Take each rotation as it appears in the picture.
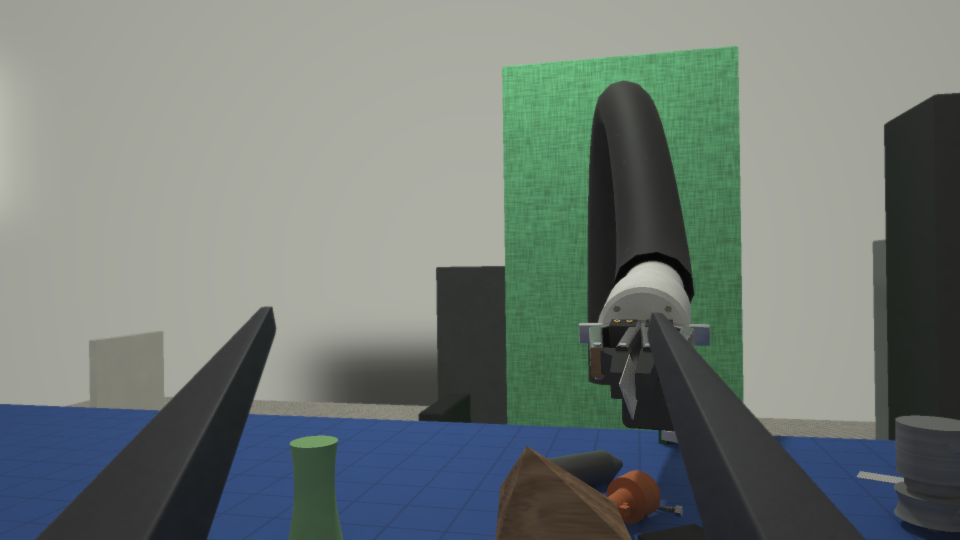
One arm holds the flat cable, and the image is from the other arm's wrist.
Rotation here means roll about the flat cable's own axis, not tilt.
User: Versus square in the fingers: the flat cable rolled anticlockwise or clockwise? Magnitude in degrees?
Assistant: Anticlockwise, 18.2°
